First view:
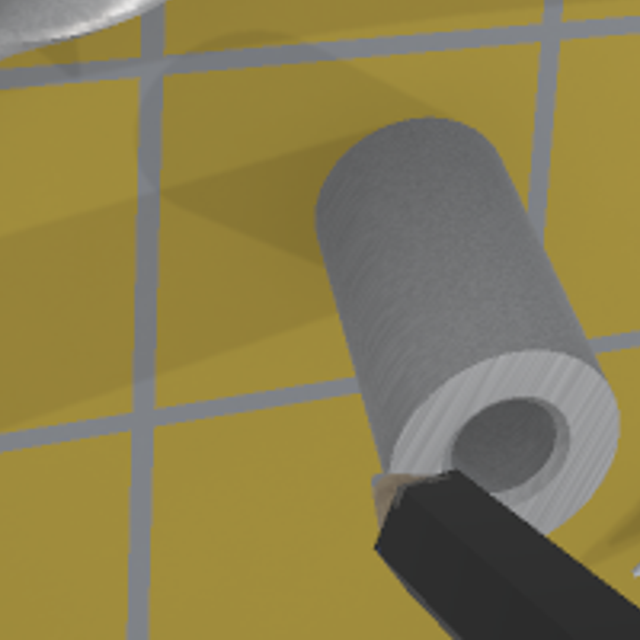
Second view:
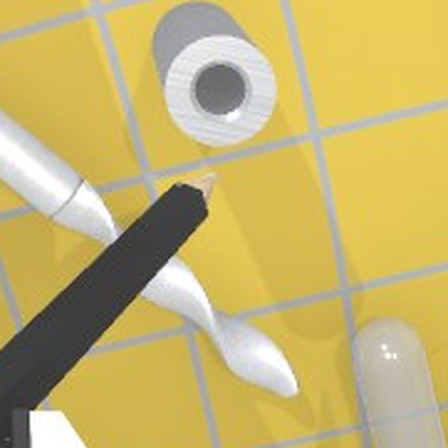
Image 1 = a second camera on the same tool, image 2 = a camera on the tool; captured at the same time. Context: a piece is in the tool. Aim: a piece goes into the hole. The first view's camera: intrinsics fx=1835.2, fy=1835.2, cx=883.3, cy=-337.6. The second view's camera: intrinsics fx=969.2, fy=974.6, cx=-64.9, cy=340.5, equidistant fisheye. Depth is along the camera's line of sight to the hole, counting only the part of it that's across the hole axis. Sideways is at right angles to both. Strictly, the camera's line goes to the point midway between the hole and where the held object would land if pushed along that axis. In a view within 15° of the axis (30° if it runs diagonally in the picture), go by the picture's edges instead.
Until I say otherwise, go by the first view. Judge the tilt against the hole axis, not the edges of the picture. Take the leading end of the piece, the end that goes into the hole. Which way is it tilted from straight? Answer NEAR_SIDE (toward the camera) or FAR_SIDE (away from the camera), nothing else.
FAR_SIDE
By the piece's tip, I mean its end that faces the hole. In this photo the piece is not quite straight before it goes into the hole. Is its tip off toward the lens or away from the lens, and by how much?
Away from the lens, 21.6°
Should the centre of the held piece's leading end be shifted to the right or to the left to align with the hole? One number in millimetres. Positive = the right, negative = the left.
10.2
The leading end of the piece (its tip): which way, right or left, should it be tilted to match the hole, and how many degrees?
Right, 11.2°
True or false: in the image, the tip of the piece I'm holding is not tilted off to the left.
False
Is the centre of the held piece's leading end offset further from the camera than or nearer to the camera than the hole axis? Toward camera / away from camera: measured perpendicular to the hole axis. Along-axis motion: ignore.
nearer
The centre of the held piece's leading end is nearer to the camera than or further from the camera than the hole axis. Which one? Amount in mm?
nearer, 8.6 mm
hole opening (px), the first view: (507, 454)
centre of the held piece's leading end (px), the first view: (376, 479)
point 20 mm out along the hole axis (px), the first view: (570, 621)
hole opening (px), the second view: (221, 91)
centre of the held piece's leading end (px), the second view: (214, 174)
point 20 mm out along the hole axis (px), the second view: (236, 121)
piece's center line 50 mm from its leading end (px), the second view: (95, 298)
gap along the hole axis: 6.5 mm
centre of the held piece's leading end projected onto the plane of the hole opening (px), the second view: (210, 163)
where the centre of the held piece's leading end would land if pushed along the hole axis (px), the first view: (362, 428)
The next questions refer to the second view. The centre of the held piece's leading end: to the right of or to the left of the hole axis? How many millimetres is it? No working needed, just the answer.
left, 6.7 mm
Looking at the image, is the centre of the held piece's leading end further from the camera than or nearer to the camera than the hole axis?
further
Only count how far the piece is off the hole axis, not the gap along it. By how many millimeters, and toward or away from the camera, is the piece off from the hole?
11.5 mm away from the camera.
